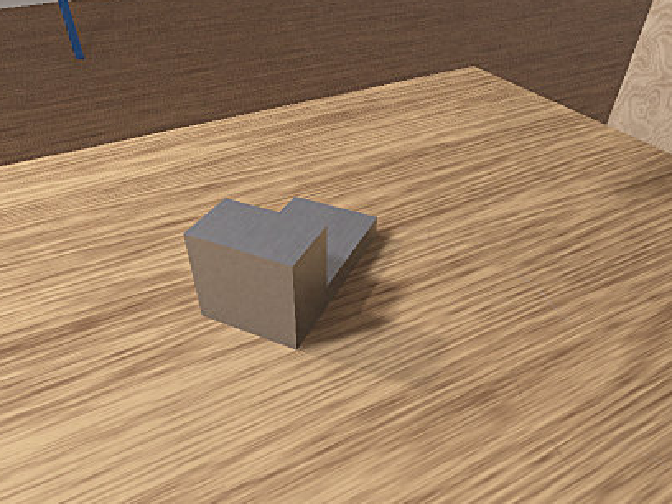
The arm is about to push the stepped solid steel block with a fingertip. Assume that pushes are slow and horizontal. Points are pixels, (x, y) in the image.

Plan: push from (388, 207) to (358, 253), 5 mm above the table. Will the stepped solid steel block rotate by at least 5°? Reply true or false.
true
